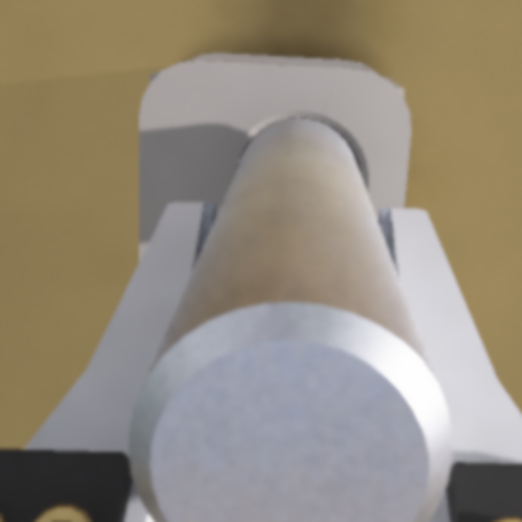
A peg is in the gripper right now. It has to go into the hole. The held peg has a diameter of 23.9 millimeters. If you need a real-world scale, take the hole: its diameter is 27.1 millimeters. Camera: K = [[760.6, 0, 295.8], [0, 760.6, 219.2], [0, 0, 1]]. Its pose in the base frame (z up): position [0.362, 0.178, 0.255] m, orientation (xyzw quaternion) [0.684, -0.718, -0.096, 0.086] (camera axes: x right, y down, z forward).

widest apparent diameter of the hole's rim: 126 px
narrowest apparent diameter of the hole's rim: 123 px

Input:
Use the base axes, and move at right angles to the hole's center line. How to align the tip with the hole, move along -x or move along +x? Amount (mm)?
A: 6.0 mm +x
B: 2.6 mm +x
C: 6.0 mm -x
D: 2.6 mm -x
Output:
D
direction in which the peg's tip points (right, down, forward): [0.01, -0.26, 0.97]
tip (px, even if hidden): [298, 175]
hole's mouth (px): [298, 181]

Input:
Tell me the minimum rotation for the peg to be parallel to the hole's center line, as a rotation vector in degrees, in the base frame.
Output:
[0, 0, 0]
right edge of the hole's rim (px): [361, 181]
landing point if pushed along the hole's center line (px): [298, 169]

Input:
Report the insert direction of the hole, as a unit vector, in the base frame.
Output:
[0.00, 0.00, -1.00]

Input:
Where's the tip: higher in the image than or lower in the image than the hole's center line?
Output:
higher

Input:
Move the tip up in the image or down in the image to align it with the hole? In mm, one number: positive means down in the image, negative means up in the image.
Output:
2.6

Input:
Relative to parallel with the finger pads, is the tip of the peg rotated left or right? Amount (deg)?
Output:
0.0°
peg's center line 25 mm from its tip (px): [297, 203]
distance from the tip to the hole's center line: 2.6 mm
